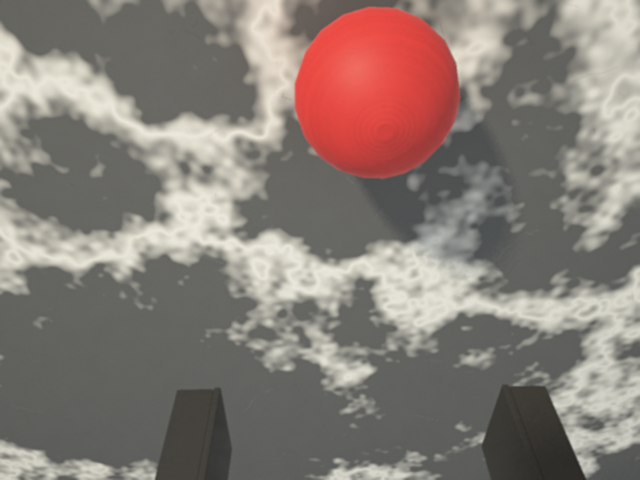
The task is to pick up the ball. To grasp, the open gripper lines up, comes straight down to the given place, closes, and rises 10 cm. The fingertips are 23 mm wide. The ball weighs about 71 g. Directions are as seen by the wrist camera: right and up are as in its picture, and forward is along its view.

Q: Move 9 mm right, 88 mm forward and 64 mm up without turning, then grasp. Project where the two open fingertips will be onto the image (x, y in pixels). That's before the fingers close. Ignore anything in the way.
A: (289, 178) and (438, 177)

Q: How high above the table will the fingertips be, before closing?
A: 39 mm

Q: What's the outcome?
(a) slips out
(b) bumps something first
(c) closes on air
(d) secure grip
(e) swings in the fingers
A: a

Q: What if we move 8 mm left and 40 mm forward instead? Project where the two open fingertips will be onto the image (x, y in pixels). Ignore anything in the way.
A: (225, 372) and (420, 370)
